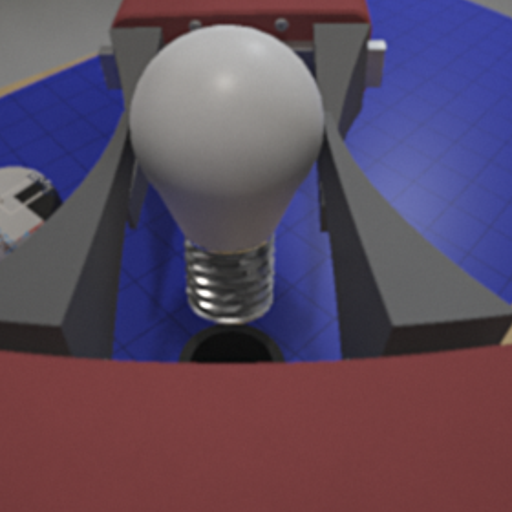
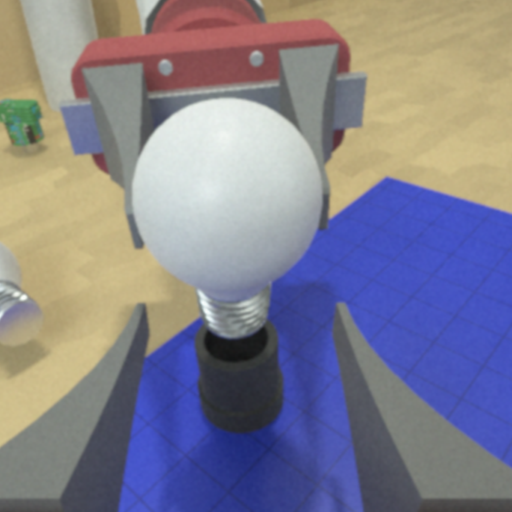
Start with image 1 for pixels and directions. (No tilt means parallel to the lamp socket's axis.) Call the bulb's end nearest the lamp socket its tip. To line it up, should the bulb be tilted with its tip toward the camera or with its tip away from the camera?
Tilt it 17.0° with its tip away from the camera.
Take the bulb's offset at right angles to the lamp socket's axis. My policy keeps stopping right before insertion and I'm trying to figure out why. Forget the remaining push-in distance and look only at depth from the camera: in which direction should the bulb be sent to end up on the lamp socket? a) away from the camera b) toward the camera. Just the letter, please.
b
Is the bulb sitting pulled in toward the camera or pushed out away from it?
Pushed out away from the camera, 9.2 mm.
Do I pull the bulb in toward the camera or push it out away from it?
Pull it in toward the camera, 9.2 mm.
